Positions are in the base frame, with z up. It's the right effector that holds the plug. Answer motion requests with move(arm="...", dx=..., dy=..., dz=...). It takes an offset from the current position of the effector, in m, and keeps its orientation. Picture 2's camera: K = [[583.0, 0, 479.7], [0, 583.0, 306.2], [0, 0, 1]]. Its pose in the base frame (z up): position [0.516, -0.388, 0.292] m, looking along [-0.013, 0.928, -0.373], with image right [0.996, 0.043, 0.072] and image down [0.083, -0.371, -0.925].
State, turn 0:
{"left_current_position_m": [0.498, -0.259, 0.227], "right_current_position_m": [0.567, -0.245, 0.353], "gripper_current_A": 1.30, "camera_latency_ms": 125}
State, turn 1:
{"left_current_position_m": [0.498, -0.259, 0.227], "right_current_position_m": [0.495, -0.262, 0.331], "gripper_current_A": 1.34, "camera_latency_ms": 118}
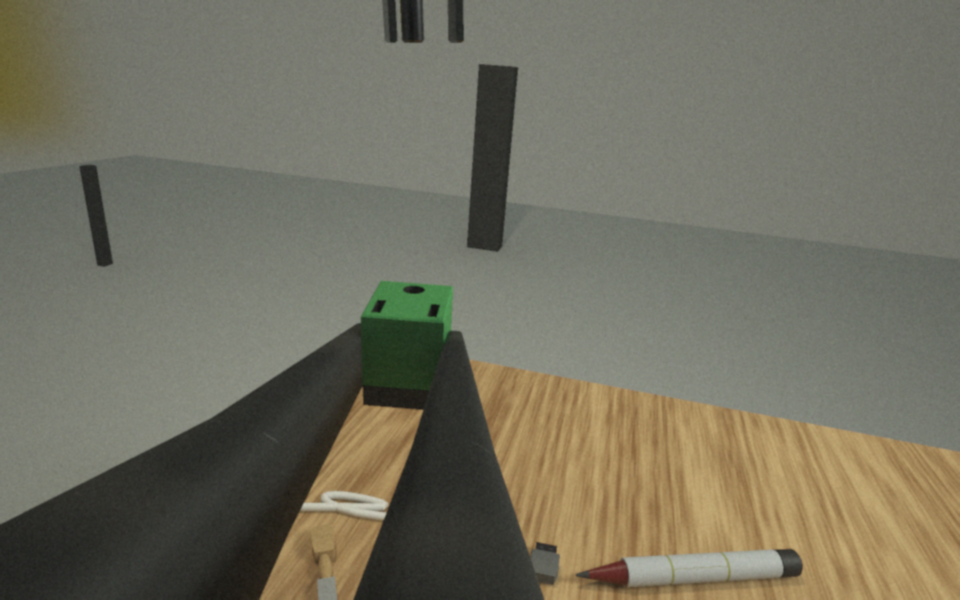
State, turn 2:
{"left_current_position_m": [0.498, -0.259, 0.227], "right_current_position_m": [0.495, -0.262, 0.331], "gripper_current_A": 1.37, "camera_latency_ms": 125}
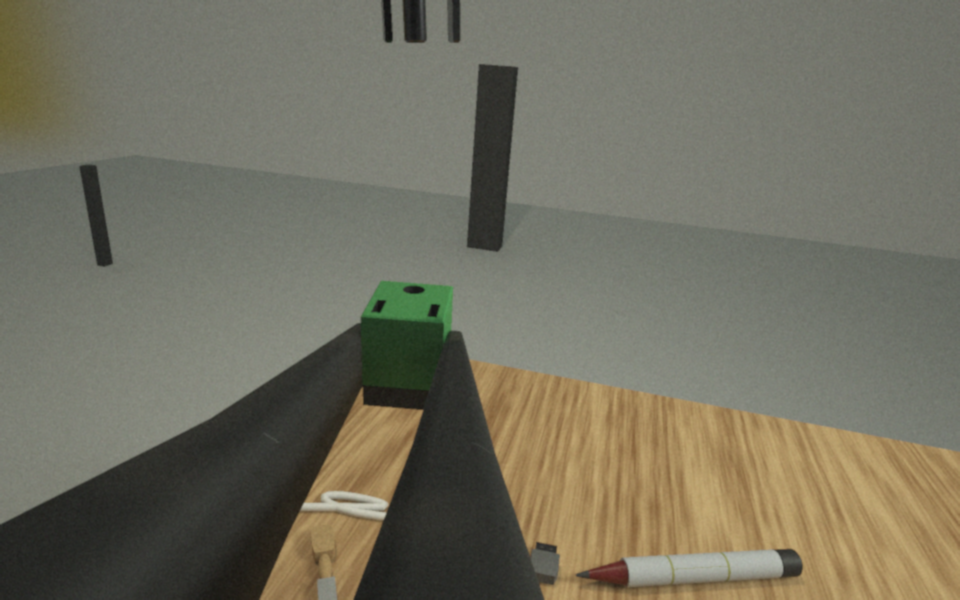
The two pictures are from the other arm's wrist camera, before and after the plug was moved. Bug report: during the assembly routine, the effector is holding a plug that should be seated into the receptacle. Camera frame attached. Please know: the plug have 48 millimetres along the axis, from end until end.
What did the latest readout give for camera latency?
125 ms
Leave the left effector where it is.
move(arm="left", dx=0.000, dy=0.000, dz=0.000)
